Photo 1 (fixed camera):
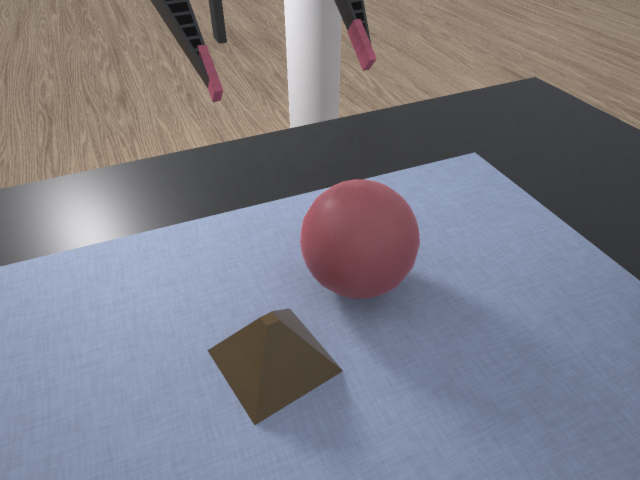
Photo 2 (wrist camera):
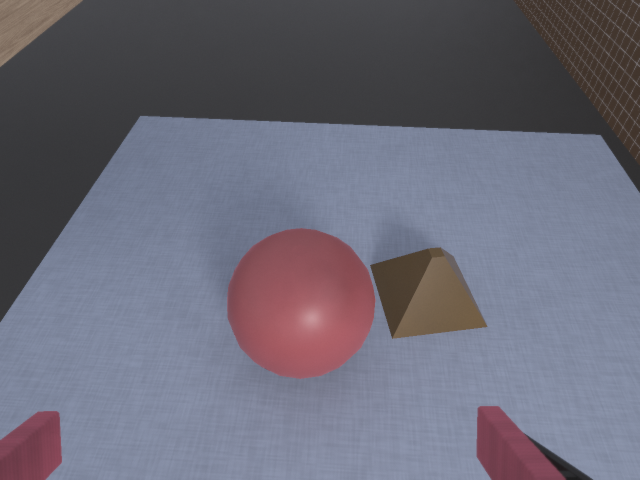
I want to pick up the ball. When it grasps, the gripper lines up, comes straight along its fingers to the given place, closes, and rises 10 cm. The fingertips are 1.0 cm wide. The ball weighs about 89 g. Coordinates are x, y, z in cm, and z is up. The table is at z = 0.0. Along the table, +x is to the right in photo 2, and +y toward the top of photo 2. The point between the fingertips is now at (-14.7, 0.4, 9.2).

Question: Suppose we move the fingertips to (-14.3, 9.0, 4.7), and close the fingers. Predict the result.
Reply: It's held firmly, and lifts cleanly.

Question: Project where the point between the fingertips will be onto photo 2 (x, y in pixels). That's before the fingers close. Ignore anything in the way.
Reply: (302, 278)

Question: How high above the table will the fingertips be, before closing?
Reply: 4.7 cm
